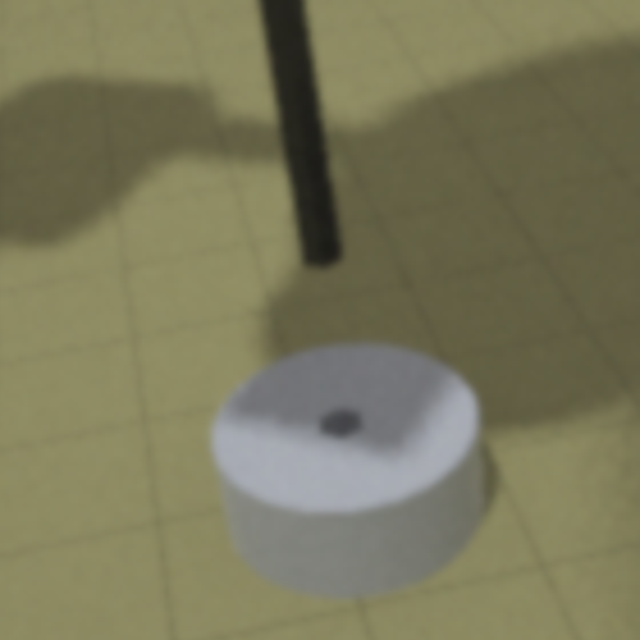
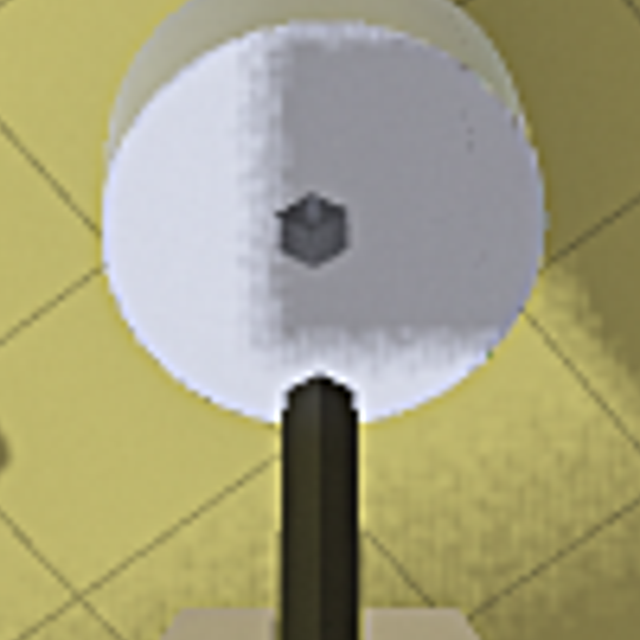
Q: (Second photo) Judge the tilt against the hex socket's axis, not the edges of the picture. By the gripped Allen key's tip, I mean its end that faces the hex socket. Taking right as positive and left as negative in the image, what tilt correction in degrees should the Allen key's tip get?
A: -2.5°
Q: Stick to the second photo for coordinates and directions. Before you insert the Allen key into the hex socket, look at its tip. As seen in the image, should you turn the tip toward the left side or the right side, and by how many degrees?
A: The left side, 2.5 degrees
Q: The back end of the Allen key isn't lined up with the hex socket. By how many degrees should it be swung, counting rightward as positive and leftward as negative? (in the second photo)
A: +2.5°
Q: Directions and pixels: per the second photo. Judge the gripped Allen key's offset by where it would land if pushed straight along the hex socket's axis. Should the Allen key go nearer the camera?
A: Yes
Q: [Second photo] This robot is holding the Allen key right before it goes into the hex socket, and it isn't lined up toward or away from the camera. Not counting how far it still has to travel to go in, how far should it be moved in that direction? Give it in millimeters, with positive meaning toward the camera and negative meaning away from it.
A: +0.8 mm
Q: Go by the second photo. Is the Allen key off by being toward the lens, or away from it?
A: Away from the lens, 0.8 mm.
